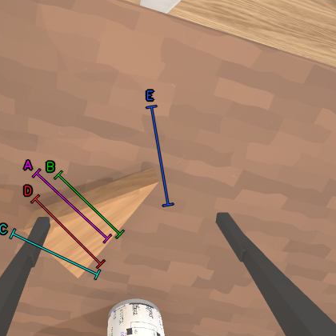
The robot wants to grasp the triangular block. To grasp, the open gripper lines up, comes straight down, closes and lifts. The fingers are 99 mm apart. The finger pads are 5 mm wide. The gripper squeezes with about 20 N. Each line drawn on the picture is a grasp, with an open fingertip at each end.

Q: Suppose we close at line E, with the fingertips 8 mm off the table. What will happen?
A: The fingers miss it, and close on air.
